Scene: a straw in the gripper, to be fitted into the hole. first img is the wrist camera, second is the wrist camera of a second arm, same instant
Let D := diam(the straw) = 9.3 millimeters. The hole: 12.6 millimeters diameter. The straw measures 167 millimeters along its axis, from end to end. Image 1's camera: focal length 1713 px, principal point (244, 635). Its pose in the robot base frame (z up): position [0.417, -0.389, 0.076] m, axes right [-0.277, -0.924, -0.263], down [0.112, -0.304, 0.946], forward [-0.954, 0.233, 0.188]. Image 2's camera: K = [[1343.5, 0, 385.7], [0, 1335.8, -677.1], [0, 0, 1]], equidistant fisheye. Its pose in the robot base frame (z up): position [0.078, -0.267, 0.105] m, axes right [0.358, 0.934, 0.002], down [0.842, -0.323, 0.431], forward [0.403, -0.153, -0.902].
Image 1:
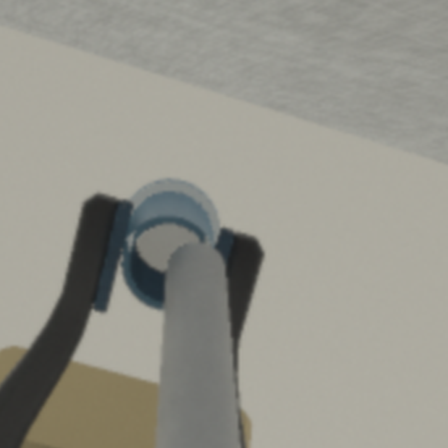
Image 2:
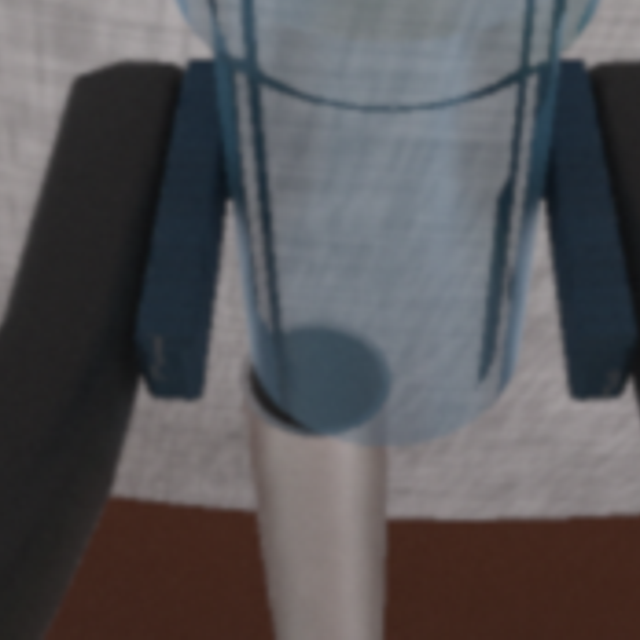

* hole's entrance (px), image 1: (168, 264)
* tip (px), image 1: (195, 271)
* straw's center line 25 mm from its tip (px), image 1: (196, 308)
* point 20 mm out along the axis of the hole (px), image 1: (167, 286)
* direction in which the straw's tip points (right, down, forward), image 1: [-0.03, -0.40, 0.91]
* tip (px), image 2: (315, 377)
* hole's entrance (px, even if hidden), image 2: (385, 336)
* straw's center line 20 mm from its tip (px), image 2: (321, 504)
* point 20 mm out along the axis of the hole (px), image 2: (383, 470)
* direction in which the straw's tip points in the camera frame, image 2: [0.01, -0.97, -0.24]
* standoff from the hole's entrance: 7.7 mm
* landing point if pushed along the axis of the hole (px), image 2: (311, 318)
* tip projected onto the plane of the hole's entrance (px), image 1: (195, 263)
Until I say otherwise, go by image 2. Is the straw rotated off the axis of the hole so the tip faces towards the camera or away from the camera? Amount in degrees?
2° away
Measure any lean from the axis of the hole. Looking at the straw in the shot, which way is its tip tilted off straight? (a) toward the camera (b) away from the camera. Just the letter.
b
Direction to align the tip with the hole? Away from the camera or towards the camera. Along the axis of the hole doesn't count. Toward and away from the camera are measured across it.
towards
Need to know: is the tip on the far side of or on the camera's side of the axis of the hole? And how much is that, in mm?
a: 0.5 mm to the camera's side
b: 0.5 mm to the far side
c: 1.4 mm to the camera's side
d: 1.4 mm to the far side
d
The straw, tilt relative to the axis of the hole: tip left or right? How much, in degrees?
1° right
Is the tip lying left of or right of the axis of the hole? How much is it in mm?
4.1 mm left
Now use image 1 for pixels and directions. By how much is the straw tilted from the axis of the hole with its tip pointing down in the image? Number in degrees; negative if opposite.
-2
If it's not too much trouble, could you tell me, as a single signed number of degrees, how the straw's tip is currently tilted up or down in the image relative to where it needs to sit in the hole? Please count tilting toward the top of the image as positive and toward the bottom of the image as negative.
+2°
